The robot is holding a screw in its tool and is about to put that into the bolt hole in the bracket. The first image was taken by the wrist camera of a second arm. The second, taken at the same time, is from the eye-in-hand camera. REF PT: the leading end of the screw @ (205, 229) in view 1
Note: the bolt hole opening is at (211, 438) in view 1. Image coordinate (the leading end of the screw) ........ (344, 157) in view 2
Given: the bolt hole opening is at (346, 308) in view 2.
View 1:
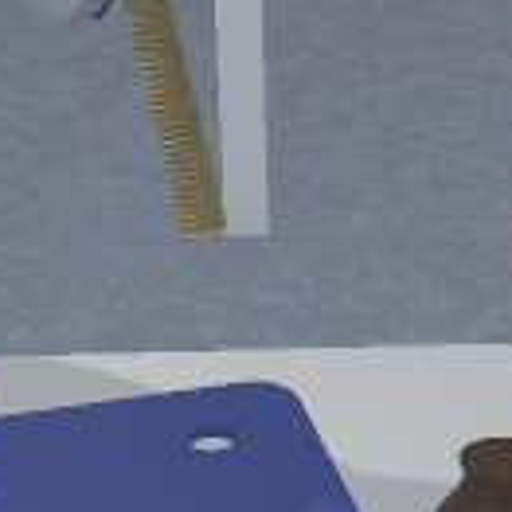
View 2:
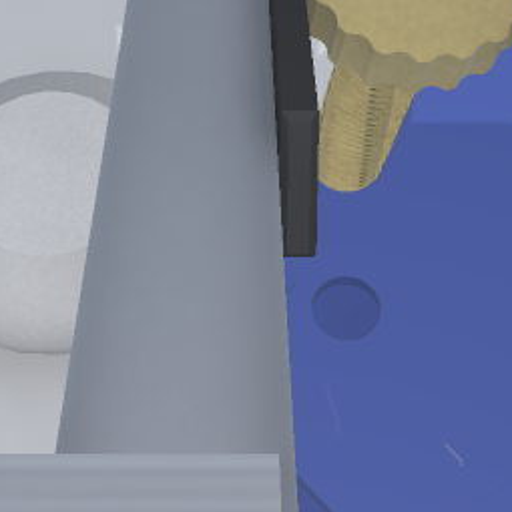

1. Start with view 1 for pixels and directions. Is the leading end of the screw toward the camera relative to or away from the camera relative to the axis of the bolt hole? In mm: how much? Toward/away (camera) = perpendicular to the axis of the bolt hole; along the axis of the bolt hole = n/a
Away, 2.4 mm
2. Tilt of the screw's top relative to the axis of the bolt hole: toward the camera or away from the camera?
Away
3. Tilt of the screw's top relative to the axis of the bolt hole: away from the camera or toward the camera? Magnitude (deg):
Away, 3°
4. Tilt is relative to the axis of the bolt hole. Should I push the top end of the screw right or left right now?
Right
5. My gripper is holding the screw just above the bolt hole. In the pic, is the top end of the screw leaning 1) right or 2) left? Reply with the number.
2
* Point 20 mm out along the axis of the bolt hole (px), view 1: (206, 341)
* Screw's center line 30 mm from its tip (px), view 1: (163, 63)
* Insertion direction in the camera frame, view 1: [0.00, 0.87, 0.49]
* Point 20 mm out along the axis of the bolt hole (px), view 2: (356, 237)
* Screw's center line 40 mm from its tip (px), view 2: (400, 8)
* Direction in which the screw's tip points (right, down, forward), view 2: [-0.06, 0.39, 0.92]
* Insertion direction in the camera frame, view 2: [0.00, 0.55, 0.84]
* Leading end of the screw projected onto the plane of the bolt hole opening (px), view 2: (327, 313)
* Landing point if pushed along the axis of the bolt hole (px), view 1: (215, 431)
